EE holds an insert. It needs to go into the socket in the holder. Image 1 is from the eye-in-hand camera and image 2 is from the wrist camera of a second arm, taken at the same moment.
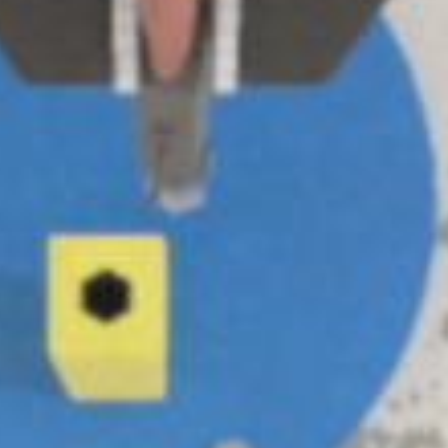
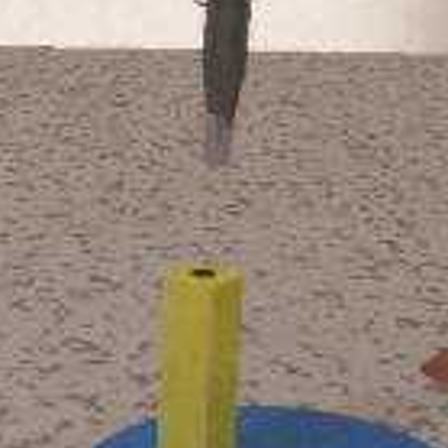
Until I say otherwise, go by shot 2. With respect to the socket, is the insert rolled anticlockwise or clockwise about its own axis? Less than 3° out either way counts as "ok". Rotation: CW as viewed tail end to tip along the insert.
clockwise

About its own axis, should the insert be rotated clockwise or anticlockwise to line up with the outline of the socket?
anticlockwise

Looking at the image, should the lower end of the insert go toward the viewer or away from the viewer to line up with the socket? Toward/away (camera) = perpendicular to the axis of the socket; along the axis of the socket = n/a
away

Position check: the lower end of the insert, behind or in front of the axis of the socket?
in front

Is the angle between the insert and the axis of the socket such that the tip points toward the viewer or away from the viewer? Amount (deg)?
0°

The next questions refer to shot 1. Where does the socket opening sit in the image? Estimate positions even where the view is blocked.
(106, 296)

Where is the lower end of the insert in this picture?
(178, 182)

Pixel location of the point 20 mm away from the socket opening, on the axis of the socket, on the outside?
(100, 266)

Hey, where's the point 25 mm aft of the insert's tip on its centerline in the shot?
(176, 112)

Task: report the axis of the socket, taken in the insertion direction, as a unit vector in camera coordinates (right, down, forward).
[0.00, 0.03, 1.00]

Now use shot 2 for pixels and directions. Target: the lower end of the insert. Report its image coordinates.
(216, 163)

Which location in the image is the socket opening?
(203, 273)

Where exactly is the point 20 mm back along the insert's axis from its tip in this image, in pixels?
(223, 63)

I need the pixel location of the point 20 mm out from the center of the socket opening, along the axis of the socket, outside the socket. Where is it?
(207, 181)

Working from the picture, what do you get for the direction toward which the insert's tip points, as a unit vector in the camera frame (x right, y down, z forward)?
[-0.06, 0.96, 0.28]

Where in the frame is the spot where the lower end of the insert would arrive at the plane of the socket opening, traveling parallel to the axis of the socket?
(210, 289)

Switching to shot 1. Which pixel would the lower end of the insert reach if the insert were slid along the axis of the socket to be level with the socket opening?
(176, 232)

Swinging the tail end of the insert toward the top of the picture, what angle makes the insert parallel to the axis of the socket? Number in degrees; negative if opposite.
-1

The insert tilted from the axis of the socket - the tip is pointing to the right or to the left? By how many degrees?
1° right
